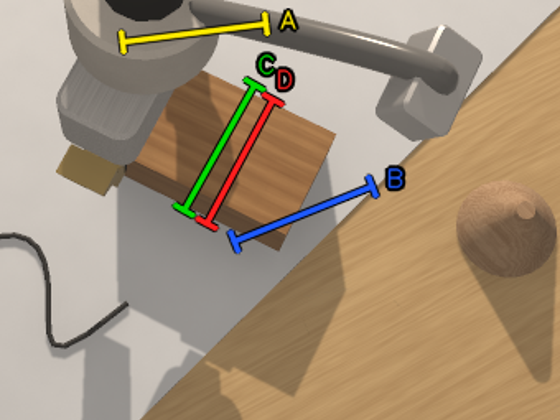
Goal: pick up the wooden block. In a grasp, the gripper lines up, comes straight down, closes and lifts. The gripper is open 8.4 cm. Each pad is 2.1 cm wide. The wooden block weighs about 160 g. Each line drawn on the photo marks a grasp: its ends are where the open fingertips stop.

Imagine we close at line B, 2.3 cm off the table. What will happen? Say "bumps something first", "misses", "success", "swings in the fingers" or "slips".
slips
